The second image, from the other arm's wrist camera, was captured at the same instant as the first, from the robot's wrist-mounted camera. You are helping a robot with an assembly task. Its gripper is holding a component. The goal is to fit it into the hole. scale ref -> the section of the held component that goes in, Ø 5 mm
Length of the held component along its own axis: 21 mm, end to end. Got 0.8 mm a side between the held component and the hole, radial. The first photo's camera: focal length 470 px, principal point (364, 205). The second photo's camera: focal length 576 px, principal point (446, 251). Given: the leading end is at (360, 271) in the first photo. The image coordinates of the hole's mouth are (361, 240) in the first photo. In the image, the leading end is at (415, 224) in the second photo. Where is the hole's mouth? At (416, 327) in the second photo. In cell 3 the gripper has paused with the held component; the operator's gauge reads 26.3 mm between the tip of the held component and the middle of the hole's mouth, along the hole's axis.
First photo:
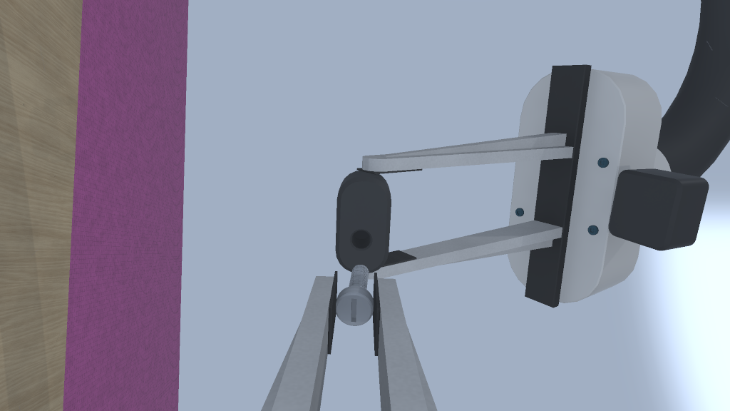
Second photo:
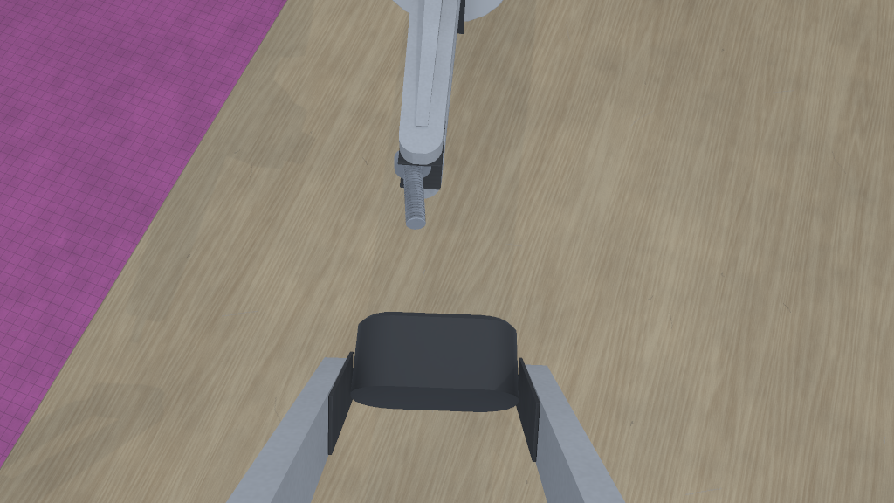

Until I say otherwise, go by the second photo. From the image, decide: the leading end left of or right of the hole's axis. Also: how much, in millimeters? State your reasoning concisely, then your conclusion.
Leading end at (415, 224), hole at (416, 327)
Gap along the axis ≈ 26.3 mm
Pushed straight in, it lands at (409, 326)
Its miss has a component of 7.7 px left
Scale that way ≈ 4.54 px/mm
Offset = 7.7 / 4.54 = 1.7 mm
=> 1.7 mm left
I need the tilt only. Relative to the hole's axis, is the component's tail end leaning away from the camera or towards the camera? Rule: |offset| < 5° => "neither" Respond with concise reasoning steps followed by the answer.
Leading end at (415, 224)
10 mm back along its center line: (414, 191)
If it were straight, that would be at (418, 190)
The difference has a component of 1.4 px away from the camera
At about 2.27 px/mm, that's 1.4 / 2.27 = 0.6 mm
Its tail end leans asin(0.6 / 10) = 3° that way, so its leading end points towards the camera
=> neither
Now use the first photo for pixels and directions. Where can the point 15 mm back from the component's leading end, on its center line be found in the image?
(356, 297)
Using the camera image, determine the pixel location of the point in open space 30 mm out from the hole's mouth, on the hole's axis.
(359, 270)
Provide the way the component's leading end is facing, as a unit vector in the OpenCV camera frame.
[0.07, -0.31, 0.95]
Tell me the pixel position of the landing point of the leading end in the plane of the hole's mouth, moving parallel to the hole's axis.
(361, 244)
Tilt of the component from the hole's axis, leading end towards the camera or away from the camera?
towards
